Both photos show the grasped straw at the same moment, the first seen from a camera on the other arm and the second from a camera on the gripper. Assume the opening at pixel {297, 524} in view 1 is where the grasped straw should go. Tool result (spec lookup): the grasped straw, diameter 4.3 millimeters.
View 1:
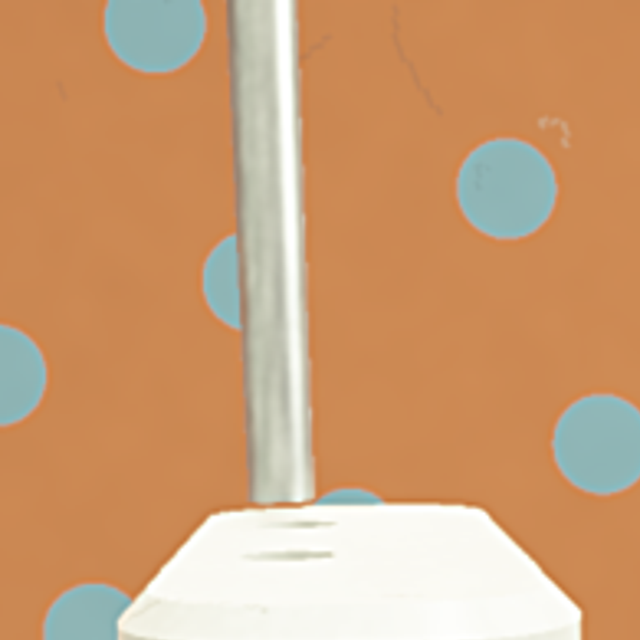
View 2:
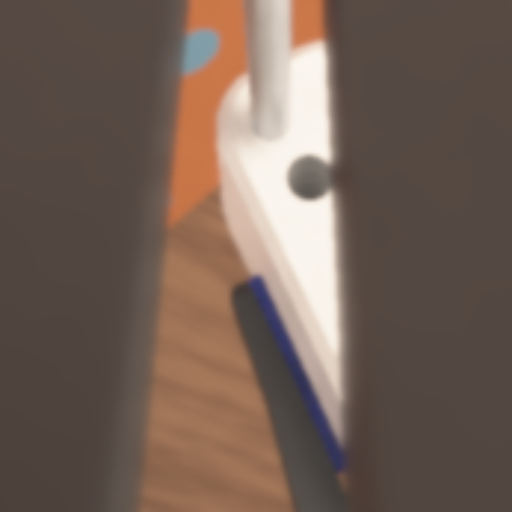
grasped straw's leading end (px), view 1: (281, 500)
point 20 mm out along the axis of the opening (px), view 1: (289, 168)
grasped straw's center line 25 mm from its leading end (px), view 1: (264, 75)
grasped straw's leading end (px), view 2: (271, 122)
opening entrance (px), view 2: (309, 177)
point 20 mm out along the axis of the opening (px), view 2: (315, 118)
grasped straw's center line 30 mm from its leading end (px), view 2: (267, 21)
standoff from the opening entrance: 1.0 mm
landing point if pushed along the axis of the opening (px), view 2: (271, 125)
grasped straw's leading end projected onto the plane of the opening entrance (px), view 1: (281, 515)
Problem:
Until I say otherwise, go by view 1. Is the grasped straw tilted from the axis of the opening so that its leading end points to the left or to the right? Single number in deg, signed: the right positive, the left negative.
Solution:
1
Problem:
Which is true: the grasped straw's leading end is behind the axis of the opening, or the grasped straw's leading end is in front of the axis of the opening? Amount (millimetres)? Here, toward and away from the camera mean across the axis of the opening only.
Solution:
behind, 6.9 mm
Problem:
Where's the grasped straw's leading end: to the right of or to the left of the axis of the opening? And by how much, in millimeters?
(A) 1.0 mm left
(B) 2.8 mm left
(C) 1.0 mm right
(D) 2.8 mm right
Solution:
A
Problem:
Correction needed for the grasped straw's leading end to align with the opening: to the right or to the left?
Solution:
right
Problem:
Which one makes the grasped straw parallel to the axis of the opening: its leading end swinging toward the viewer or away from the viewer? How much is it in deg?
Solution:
0°
